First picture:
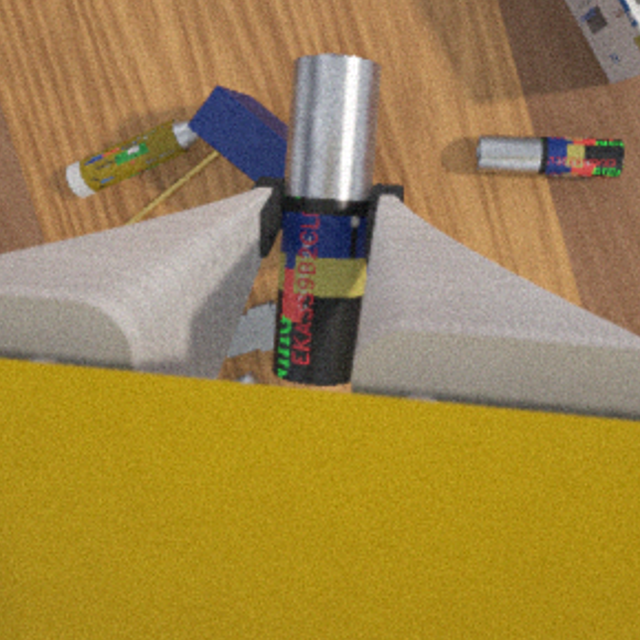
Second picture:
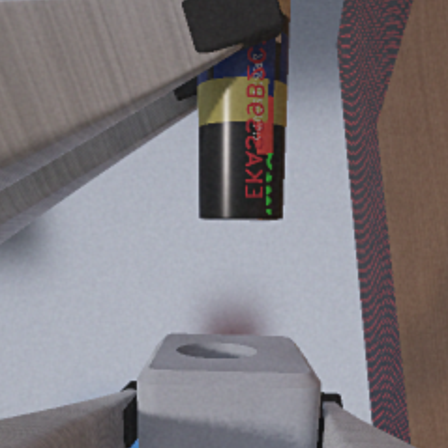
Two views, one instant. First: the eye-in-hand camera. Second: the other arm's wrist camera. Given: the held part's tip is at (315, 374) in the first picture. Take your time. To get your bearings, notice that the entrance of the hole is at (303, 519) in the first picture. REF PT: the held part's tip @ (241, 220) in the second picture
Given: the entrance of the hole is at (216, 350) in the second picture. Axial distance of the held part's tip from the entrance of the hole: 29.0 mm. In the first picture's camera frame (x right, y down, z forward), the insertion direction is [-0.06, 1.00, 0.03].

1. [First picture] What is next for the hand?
Move the held part 0.5 mm to the left and 4.6 mm nearer to the camera. Then guide it straight in.
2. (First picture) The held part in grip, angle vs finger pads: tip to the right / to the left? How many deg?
0 degrees
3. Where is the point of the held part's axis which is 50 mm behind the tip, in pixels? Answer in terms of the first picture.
(331, 135)
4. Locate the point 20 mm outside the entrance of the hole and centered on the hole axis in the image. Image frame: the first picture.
(309, 423)
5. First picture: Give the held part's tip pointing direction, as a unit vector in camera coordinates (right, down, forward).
[-0.07, 1.00, 0.05]
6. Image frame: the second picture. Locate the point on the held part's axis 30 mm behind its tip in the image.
(243, 63)
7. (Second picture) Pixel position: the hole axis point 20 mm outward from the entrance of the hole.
(218, 262)
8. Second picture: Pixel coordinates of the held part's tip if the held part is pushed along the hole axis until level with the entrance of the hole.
(236, 350)
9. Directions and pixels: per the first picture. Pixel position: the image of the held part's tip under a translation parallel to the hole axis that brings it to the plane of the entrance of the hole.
(306, 509)
